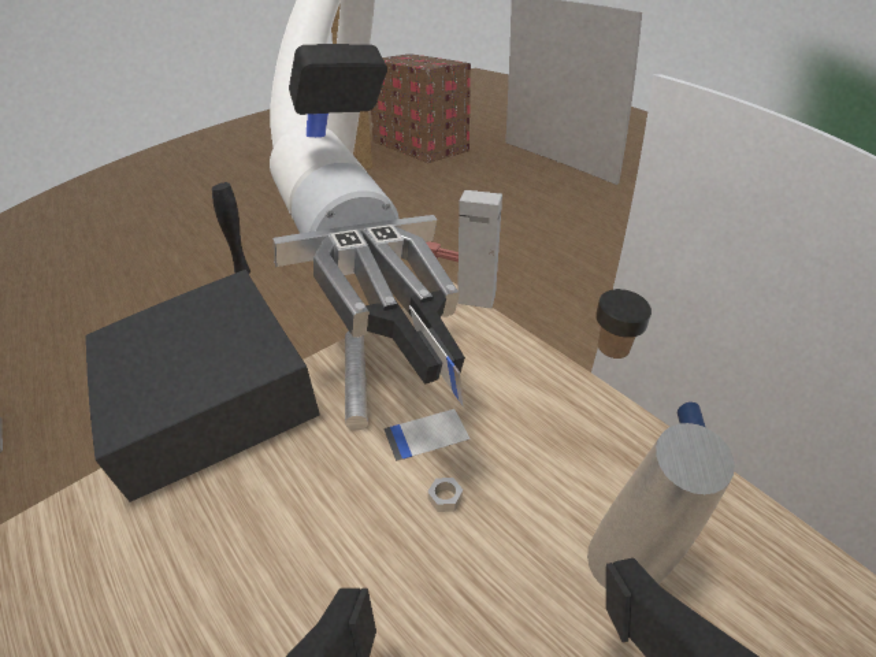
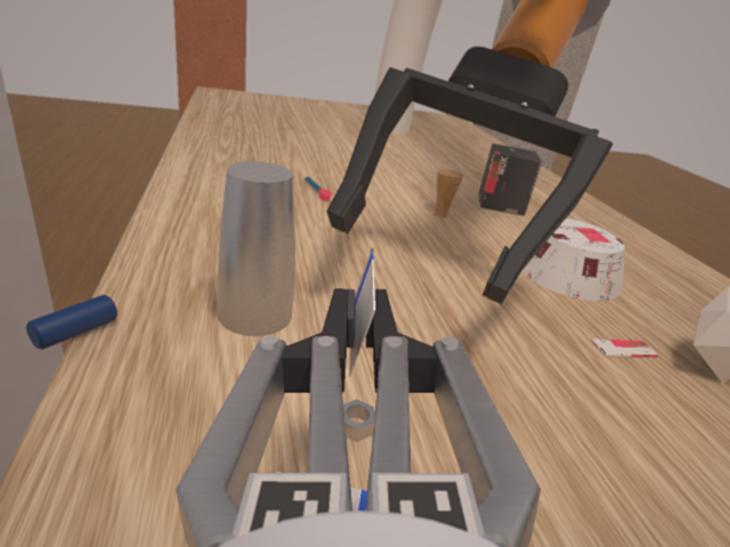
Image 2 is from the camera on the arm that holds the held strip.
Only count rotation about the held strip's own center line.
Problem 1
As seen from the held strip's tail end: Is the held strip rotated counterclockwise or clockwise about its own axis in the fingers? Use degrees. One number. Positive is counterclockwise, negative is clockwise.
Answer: -17
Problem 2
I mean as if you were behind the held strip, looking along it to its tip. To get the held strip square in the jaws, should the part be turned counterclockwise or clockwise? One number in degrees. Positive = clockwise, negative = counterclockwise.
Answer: -17
